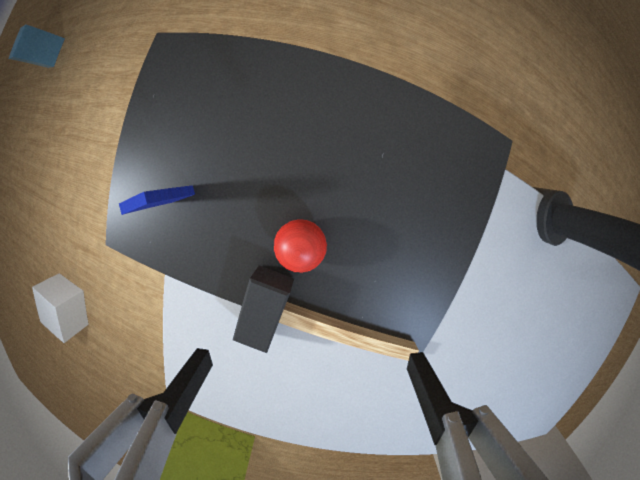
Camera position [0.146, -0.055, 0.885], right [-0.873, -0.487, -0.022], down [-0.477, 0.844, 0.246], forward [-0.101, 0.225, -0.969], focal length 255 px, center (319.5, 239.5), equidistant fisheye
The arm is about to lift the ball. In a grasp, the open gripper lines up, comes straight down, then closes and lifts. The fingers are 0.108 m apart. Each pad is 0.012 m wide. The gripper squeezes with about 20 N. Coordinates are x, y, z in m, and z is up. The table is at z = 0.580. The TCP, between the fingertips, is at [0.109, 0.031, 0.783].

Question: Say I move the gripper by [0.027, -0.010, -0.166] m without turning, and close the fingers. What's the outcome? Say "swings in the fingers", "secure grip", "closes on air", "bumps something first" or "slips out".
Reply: secure grip

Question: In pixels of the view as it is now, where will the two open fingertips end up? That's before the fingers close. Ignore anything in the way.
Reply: [252, 242] and [349, 242]

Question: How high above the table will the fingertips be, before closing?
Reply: 0.037 m

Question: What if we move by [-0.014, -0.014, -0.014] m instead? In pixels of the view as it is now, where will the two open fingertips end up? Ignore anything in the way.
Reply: [247, 339] and [432, 336]

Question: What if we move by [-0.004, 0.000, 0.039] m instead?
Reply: [190, 413] and [436, 418]
